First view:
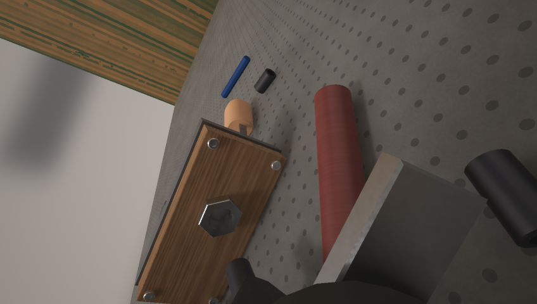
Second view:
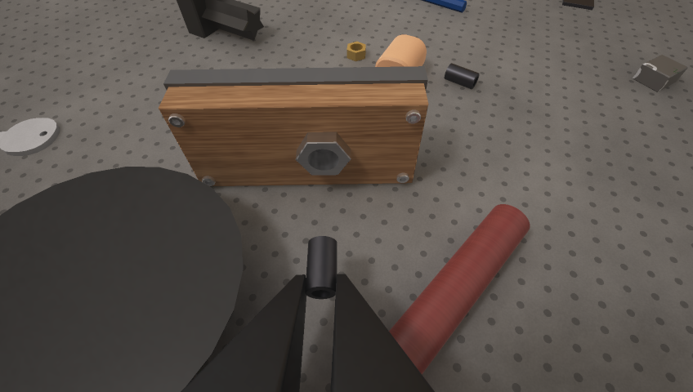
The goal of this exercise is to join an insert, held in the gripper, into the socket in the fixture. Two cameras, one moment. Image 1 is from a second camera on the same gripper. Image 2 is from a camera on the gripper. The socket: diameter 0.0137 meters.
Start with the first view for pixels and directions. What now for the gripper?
Move the insert 1.4 mm further from the camera. Then push it straight in.
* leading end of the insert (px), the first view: x=238, y=268
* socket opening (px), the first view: x=221, y=219
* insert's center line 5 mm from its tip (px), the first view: x=240, y=277
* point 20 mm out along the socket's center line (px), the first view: x=228, y=240
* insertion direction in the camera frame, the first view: [-0.34, -0.29, 0.89]
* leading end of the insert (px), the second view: x=322, y=243
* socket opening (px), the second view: x=323, y=160
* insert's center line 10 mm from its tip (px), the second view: x=321, y=268
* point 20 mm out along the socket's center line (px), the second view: x=321, y=196
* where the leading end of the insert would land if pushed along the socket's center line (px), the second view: x=325, y=158
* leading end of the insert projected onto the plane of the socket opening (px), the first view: x=220, y=217
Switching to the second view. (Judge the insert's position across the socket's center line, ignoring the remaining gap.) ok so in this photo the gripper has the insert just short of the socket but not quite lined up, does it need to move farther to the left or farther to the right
farther to the left
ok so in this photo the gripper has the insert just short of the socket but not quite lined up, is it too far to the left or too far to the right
too far to the right
